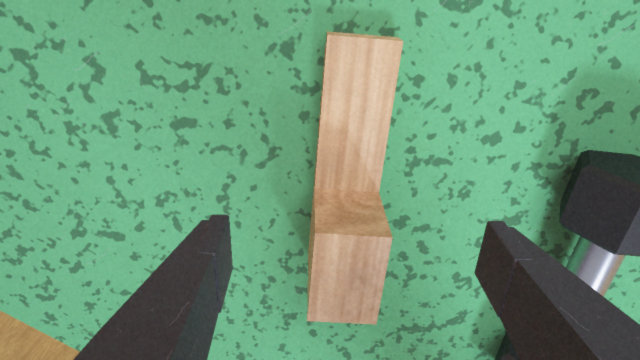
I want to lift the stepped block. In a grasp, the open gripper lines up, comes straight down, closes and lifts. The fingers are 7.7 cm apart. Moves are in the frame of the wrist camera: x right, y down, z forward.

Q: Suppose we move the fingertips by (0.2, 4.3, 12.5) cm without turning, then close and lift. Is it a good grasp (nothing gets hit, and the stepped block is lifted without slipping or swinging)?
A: Yes.
